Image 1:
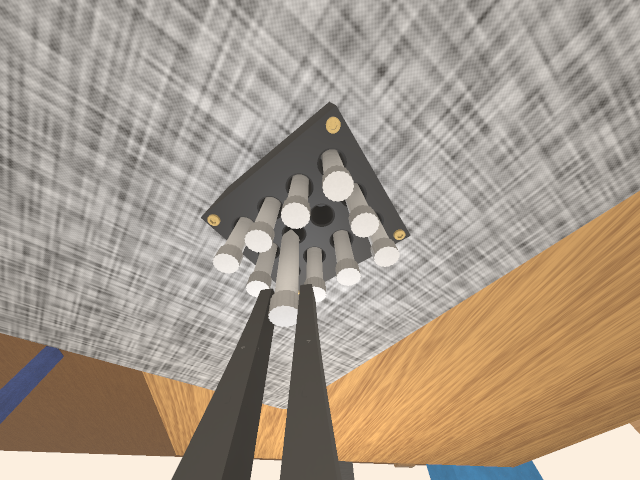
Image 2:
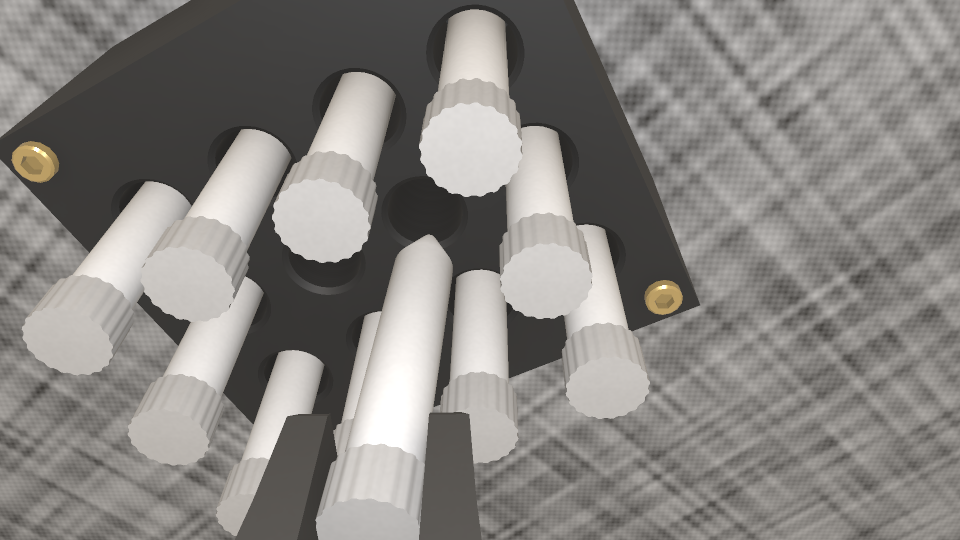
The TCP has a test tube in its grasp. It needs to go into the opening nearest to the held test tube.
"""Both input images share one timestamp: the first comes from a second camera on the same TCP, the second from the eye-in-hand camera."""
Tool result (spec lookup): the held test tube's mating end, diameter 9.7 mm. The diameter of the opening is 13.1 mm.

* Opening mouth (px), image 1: [294, 234]
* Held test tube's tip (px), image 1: [291, 231]
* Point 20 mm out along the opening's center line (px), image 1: [291, 253]
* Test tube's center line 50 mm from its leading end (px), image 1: [286, 293]
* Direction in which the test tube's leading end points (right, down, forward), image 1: [-0.06, -0.57, 0.82]
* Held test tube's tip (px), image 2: [429, 240]
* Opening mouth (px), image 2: [424, 214]
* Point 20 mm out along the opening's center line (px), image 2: [415, 280]
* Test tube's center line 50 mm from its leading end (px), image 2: [385, 457]
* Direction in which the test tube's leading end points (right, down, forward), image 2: [0.04, -0.56, 0.83]
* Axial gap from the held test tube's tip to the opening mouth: 3 mm
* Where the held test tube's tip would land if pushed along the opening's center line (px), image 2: [430, 232]
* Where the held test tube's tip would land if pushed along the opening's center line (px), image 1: [291, 229]
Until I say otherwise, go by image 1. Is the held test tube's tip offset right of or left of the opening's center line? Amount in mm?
Left, 2 mm
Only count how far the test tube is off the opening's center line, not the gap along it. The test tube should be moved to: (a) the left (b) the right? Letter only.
b
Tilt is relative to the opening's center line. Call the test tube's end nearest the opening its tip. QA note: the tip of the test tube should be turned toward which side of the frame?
Right
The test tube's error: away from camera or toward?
Toward the camera.
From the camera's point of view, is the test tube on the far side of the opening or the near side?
The near side
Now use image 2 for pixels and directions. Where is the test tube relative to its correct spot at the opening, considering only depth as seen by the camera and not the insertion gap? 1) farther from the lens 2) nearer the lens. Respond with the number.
1
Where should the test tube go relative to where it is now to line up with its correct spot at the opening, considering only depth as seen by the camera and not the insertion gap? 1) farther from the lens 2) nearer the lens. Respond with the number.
2
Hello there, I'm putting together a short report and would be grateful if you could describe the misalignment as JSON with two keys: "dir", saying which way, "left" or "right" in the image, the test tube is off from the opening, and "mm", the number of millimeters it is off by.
{"dir": "right", "mm": 1}
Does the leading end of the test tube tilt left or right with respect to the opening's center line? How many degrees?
Right, 2°
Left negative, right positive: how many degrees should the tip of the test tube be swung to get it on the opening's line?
-2°
